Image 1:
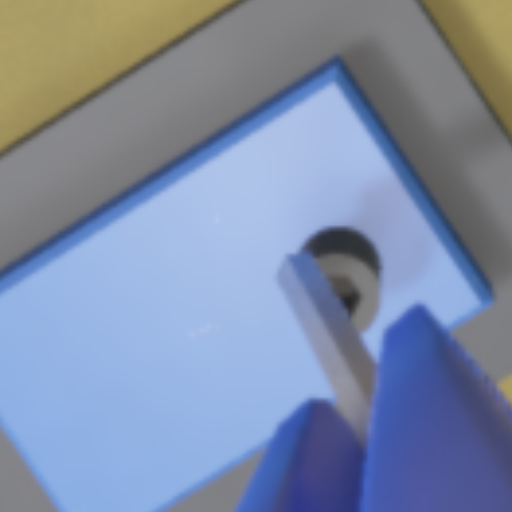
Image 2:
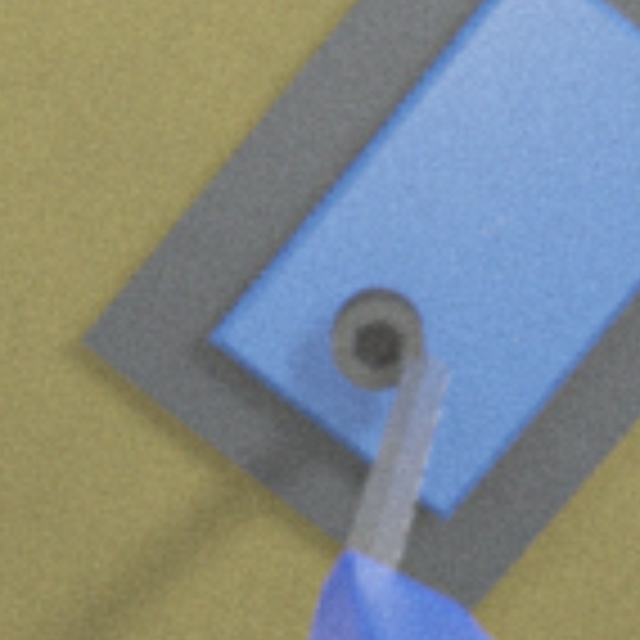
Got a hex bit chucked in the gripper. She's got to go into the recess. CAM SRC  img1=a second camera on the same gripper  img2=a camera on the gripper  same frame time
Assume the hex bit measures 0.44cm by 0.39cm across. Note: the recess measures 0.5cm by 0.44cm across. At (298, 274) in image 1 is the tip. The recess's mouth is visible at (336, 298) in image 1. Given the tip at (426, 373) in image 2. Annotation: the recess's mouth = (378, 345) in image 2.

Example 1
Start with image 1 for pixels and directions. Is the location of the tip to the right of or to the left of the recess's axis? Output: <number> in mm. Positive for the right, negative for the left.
-3.8

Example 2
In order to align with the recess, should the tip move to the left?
no
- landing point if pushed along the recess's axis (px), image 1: (299, 263)
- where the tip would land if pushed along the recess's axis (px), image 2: (426, 368)

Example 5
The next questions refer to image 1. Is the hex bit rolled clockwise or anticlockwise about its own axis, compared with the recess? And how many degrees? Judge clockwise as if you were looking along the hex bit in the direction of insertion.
clockwise, 1°

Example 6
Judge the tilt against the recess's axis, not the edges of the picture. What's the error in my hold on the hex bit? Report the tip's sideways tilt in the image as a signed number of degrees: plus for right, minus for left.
-11°

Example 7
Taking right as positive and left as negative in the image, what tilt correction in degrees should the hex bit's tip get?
11°
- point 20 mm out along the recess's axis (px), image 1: (328, 407)
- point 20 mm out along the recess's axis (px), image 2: (377, 398)

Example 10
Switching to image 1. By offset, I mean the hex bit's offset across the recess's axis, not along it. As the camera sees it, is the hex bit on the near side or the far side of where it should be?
the near side
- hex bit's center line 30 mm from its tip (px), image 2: (376, 542)

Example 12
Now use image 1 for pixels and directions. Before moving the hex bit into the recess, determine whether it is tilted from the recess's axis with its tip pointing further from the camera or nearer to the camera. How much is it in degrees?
further, 11°

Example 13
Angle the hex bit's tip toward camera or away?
toward

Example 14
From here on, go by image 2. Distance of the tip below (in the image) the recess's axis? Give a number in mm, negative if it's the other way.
+2.1
